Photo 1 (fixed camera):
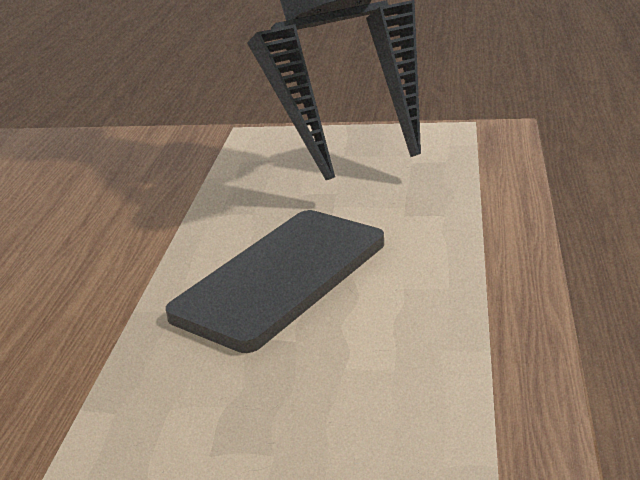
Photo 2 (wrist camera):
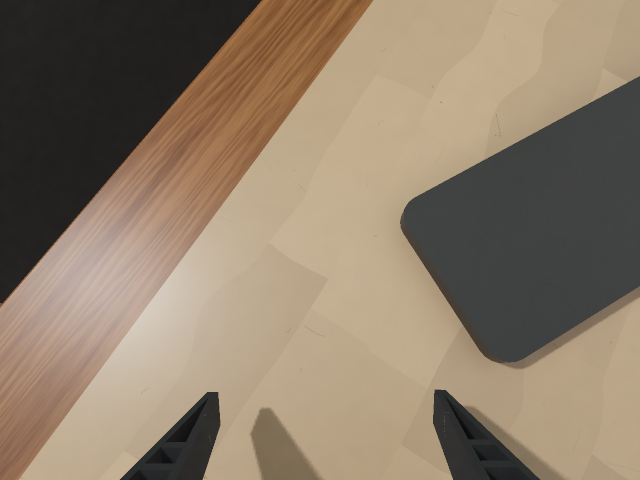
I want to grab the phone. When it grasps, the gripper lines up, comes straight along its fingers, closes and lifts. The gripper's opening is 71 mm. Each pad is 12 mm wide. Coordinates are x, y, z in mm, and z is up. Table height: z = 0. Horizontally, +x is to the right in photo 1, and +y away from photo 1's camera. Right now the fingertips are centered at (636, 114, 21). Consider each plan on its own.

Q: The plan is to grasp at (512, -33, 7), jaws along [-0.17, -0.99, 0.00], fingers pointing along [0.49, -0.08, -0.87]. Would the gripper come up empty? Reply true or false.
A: true

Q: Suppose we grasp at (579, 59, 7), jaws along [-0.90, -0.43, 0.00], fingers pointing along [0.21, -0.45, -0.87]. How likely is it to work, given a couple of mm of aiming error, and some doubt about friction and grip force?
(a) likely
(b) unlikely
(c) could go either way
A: b

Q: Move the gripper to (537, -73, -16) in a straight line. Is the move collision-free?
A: No.
